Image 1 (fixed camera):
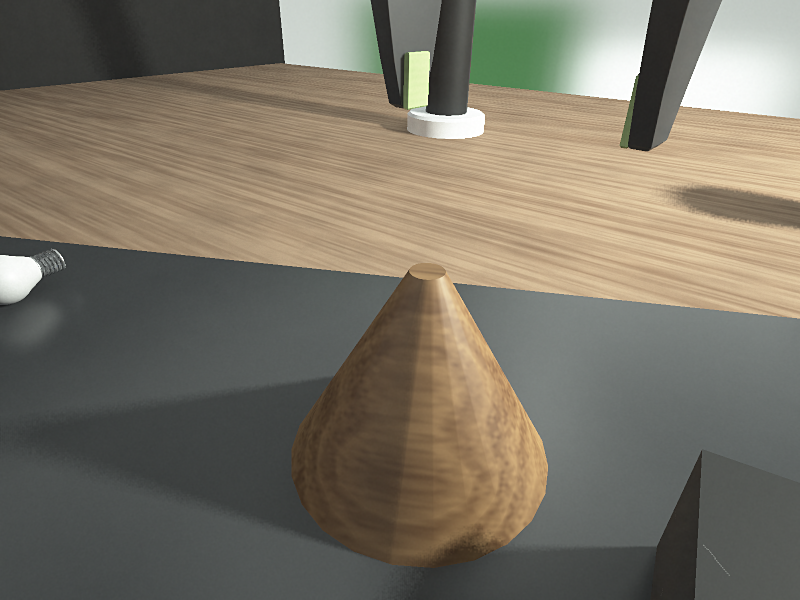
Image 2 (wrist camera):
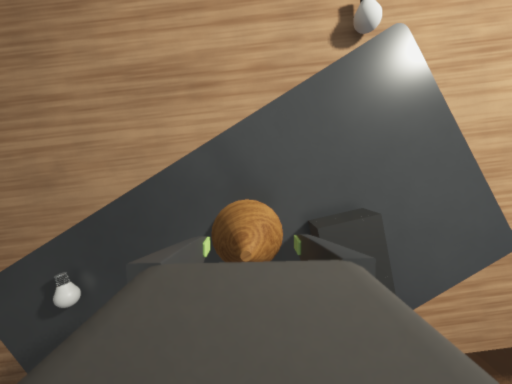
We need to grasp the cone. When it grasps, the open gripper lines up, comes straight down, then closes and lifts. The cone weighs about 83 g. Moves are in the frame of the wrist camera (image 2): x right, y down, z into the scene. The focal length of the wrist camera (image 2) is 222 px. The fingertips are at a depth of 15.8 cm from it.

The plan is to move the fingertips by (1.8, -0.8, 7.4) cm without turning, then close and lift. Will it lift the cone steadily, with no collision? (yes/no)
no
